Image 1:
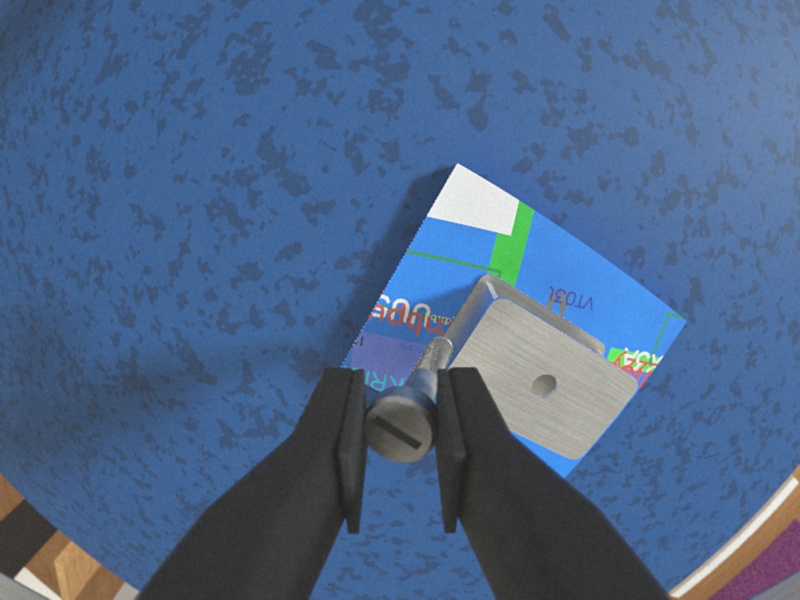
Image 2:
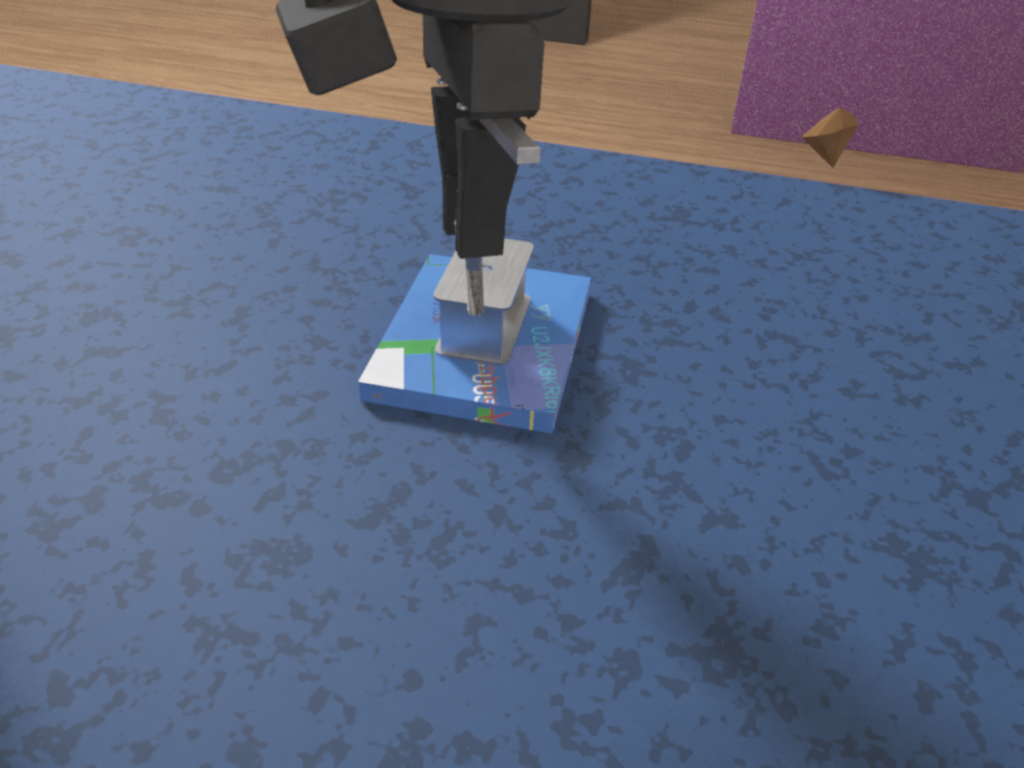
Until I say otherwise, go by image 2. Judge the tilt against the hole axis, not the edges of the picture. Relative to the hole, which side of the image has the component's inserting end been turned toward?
Right
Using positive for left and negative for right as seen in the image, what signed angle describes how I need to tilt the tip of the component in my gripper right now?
2°
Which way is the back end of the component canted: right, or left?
It's canted left.
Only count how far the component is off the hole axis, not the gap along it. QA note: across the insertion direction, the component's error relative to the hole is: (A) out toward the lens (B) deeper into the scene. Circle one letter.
A
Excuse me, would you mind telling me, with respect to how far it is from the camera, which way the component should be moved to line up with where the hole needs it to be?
Farther from the camera
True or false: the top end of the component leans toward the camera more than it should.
True
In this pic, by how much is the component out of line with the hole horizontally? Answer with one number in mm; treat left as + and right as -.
+3.7 mm
